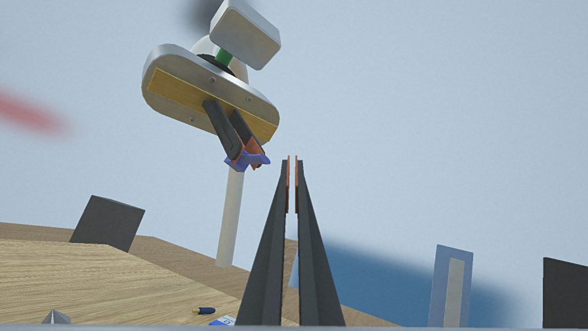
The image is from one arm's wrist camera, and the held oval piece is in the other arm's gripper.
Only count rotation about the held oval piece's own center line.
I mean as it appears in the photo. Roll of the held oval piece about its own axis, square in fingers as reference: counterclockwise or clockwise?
clockwise
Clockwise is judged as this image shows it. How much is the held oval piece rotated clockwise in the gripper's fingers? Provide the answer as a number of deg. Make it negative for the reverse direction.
20
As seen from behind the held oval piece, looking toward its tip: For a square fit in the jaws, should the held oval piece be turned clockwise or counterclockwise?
clockwise
